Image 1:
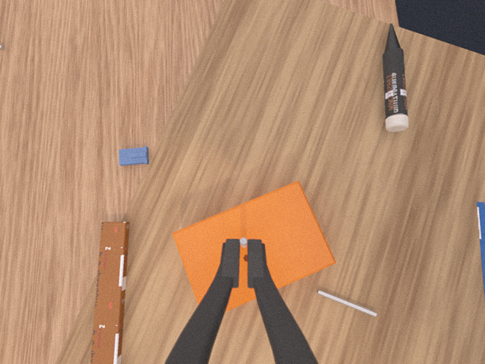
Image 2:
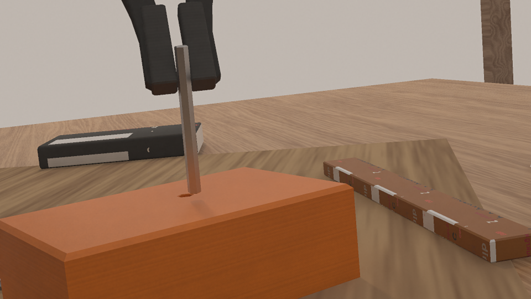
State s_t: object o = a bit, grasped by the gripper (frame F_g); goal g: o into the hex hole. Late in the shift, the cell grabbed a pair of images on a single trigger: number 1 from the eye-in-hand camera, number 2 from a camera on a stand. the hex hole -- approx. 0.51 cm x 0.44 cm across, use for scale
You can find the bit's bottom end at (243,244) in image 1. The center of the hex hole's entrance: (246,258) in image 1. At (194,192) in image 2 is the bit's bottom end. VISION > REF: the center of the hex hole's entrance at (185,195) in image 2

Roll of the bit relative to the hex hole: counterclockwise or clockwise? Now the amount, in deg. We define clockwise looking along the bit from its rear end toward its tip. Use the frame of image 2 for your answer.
Hard to tell from this view: probably between 19° clockwise and 16° counterclockwise. I'd look again from closer, or from another side.

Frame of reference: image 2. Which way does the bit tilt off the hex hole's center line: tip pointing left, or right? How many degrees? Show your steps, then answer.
Tip at (194,192)
30 mm back along its center line: (185,98)
If it were straight, that would be at (184,97)
The difference has a component of 1.1 px right
At about 3.28 px/mm, that's 1.1 / 3.28 = 0.3 mm
Its rear end leans asin(0.3 / 30) = 1° that way, so its tip points left
So: 1° left

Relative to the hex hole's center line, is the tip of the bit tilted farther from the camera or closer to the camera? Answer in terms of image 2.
Farther

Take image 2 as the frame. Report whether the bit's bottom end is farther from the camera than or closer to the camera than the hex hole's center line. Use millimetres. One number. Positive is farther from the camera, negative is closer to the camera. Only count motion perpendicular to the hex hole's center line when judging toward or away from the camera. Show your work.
Tip at (194,192), hex hole at (185,195)
Gap along the axis ≈ 2.4 mm
Pushed straight in, it lands at (195,199)
Its miss has a component of 5.6 px closer to the camera
Scale that way ≈ 0.64 px/mm
Offset = 5.6 / 0.64 = 8.8 mm
So: -8.8

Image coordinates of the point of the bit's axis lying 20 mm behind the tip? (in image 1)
(243,243)

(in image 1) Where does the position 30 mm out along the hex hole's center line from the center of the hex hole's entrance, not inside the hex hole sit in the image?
(247,264)

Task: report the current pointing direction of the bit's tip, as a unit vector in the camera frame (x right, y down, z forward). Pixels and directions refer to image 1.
[0.01, 0.27, 0.96]

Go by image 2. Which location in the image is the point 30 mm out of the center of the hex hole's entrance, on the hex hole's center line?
(175,103)

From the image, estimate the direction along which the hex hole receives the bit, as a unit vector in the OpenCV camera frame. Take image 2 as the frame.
[0.09, 0.98, 0.15]

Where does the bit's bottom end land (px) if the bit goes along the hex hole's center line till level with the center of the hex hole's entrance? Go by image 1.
(243,244)

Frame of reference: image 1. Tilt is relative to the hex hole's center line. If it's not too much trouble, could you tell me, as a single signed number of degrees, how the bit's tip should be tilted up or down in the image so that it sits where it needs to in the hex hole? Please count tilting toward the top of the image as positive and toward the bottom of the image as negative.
+6°
